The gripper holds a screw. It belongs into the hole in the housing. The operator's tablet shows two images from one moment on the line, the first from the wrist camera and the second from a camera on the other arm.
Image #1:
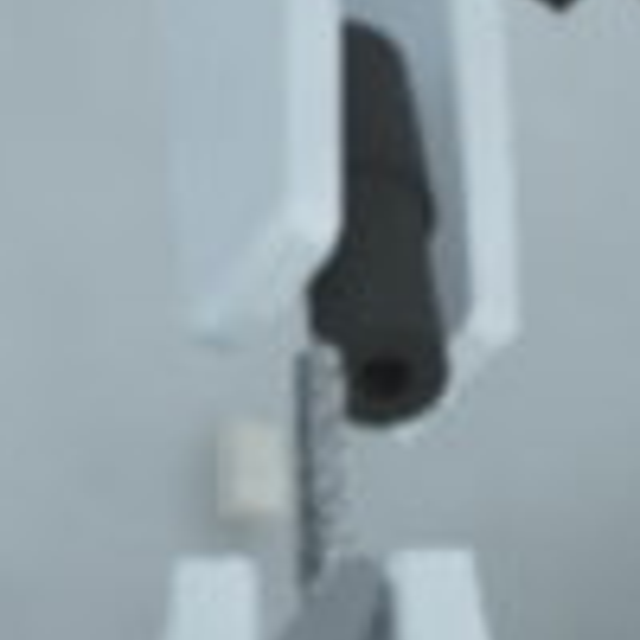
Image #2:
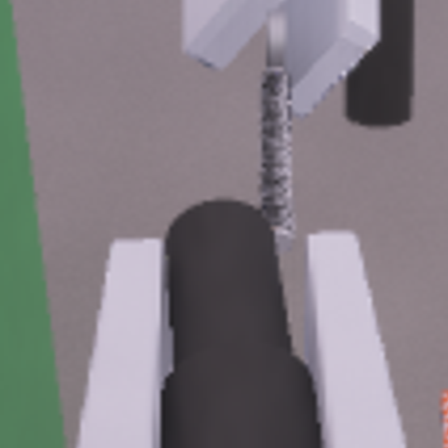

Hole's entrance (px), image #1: x=383, y=378
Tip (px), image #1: x=316, y=361
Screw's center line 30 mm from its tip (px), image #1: x=326, y=594
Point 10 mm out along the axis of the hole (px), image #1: x=395, y=456
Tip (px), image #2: x=276, y=242
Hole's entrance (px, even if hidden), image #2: x=220, y=241
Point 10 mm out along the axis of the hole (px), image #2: x=214, y=185
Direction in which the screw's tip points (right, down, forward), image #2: [0.06, 0.65, -0.75]
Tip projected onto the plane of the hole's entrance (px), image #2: x=276, y=245
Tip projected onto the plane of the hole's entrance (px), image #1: x=316, y=358
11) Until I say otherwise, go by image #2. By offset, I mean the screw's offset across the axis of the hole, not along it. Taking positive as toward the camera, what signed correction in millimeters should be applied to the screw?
+2 mm
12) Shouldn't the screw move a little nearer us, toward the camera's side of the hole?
Yes
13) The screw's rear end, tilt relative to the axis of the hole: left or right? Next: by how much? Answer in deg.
Right, 6.0°
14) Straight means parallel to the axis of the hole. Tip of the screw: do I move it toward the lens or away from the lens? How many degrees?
Toward the lens, 2.5°
